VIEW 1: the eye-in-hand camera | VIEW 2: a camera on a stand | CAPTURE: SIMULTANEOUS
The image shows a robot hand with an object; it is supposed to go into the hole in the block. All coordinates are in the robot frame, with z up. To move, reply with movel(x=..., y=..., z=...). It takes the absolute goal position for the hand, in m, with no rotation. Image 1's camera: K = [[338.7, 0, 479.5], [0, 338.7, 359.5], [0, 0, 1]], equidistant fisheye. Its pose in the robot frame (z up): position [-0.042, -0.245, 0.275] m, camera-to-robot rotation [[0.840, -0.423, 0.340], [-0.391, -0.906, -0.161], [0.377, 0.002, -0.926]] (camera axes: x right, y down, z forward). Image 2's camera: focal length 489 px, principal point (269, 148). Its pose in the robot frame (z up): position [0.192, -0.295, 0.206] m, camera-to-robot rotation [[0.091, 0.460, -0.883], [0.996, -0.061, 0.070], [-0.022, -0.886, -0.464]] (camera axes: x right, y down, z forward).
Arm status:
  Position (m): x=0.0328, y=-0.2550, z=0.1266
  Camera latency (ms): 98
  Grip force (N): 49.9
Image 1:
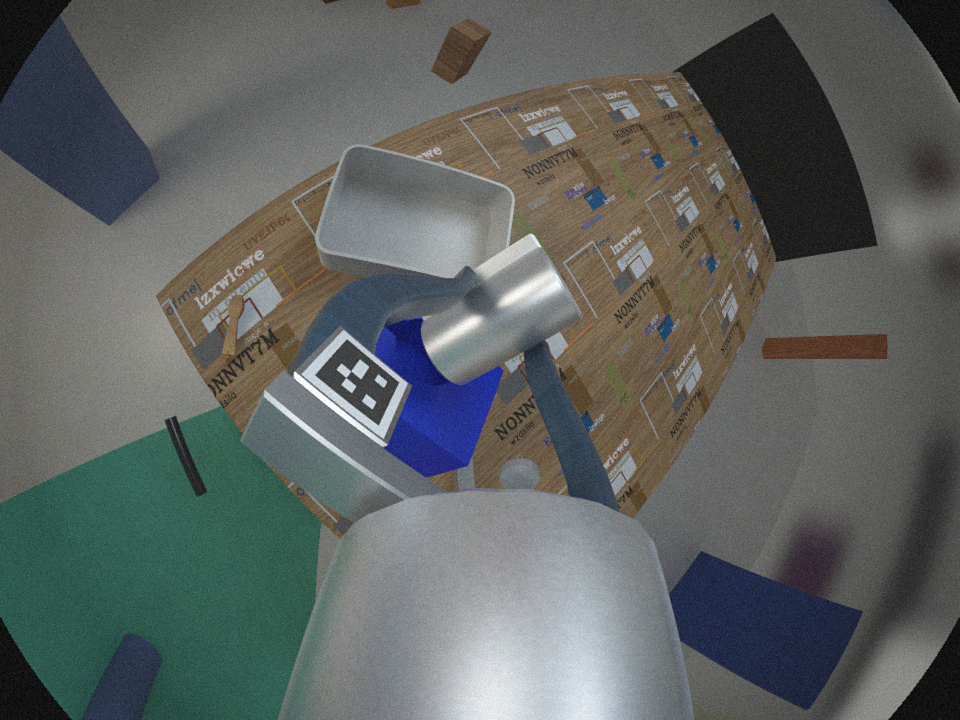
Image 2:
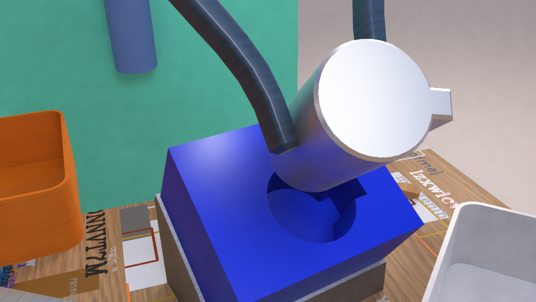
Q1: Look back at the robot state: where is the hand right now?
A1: x=0.0328, y=-0.2550, z=0.1266
